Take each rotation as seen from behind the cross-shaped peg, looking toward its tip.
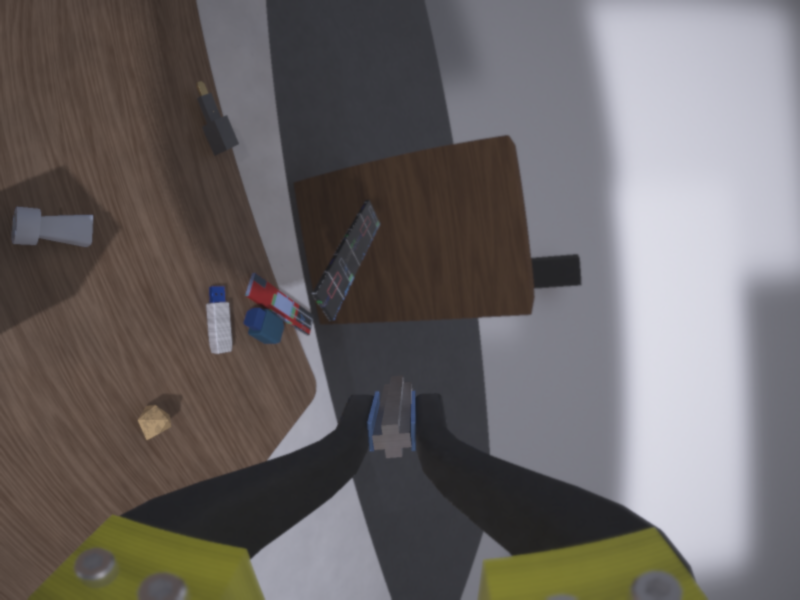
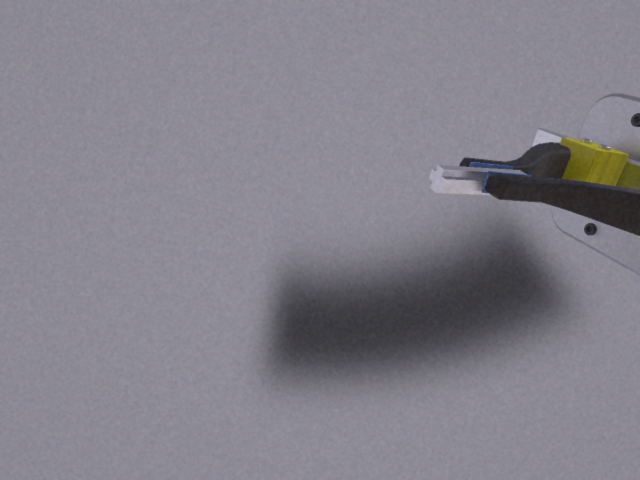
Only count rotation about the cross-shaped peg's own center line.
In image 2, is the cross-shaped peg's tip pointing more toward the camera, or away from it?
toward

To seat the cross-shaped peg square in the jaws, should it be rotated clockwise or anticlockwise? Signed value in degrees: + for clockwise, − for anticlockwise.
5

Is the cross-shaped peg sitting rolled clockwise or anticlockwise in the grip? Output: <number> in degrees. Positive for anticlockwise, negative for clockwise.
5
